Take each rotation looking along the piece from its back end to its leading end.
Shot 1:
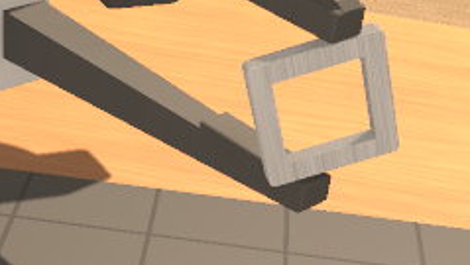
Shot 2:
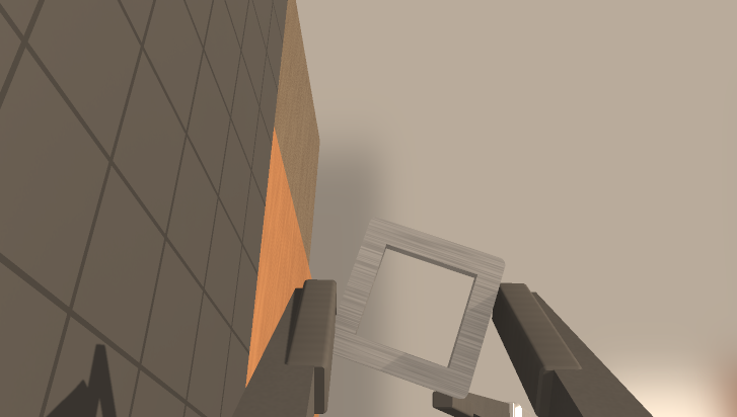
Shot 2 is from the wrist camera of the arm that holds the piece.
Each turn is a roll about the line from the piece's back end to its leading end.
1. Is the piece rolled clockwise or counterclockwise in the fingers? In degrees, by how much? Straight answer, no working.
clockwise, 18°
